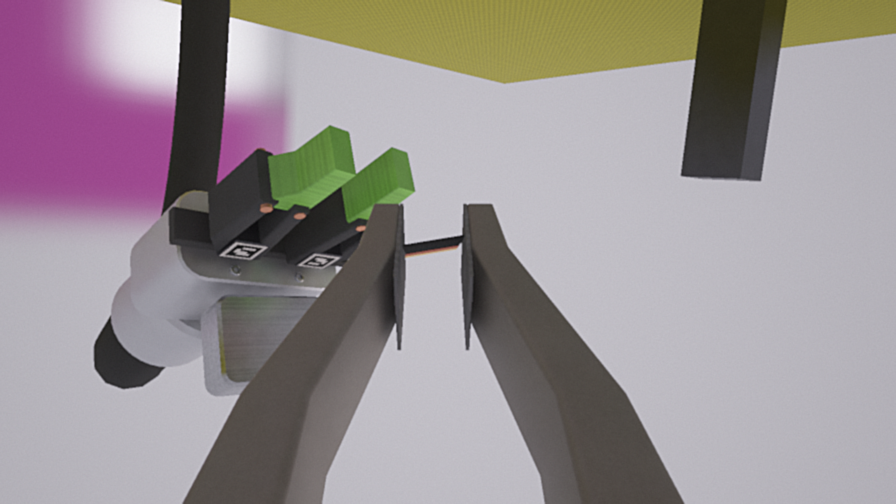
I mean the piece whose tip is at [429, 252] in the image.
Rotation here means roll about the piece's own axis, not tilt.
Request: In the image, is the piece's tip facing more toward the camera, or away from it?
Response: away

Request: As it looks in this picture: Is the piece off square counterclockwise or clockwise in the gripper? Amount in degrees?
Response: counterclockwise, 10°
